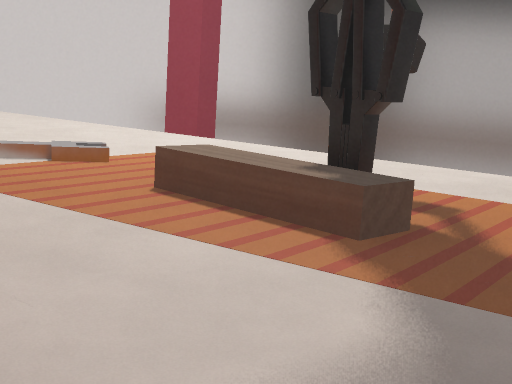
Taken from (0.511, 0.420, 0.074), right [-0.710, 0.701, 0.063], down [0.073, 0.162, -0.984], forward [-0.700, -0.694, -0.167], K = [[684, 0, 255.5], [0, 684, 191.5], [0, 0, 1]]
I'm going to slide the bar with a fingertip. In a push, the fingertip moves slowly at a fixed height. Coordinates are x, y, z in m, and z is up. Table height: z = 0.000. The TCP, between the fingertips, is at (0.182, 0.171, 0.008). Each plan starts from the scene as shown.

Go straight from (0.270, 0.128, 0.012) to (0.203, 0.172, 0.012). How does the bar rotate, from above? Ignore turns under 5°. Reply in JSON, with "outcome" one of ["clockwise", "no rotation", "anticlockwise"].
{"outcome": "no rotation"}

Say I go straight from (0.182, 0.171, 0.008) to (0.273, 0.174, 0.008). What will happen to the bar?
It slides, and turns clockwise by about 45° (seen from above).

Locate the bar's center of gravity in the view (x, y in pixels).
(270, 184)

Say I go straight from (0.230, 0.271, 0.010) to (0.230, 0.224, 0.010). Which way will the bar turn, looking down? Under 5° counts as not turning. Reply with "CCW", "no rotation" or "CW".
no rotation

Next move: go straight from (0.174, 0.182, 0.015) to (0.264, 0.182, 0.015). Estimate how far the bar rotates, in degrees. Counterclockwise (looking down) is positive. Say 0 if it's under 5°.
-40

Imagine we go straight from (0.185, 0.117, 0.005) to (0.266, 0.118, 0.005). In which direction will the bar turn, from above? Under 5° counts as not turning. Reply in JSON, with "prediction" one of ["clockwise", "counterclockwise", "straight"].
{"prediction": "counterclockwise"}
